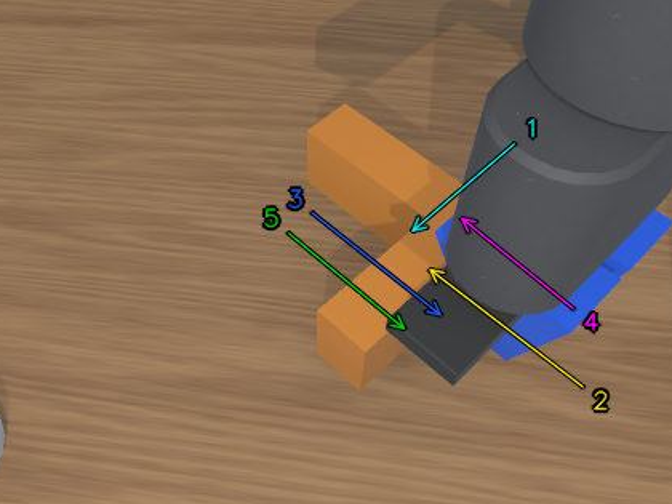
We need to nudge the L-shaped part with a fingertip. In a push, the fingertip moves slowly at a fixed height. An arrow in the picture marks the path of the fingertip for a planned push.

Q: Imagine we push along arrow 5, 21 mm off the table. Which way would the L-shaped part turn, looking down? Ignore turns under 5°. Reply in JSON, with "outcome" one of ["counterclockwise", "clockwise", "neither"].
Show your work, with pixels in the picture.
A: The push goes from (288, 233) to (403, 328).
In the picture, it goes mostly right.
The center of mass is at (397, 237). Projected to the push's height, it's at (399, 224).
The push's line passes below the center of mass.
Pushing right, below the center of mass, turns it counterclockwise.
Answer: {"outcome": "counterclockwise"}
